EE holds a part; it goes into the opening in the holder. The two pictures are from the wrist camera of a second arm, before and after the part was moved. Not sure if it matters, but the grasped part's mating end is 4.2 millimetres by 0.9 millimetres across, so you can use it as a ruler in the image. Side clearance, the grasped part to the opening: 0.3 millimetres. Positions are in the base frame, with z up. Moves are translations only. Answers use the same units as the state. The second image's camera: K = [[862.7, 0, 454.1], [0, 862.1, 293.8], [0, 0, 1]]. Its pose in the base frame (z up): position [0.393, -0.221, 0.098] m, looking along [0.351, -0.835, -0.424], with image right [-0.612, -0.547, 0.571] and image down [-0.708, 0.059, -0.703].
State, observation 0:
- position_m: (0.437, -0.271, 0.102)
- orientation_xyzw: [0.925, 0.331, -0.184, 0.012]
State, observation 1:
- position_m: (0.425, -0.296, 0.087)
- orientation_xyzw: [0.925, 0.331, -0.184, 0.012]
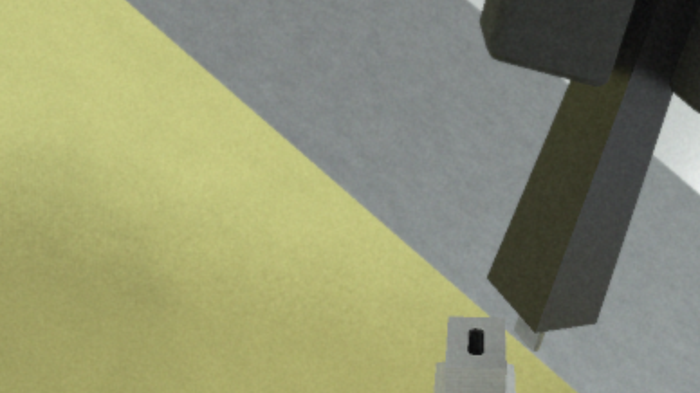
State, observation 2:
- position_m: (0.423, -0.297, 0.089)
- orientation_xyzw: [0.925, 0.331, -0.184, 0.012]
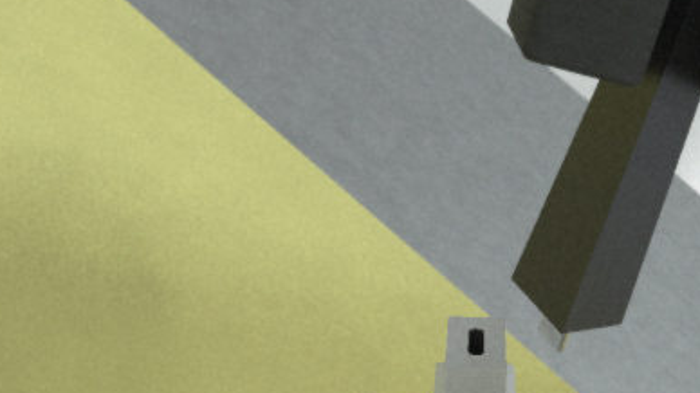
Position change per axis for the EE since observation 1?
(-0.002, -0.001, 0.002)
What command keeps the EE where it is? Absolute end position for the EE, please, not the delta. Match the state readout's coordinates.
(0.423, -0.297, 0.089)
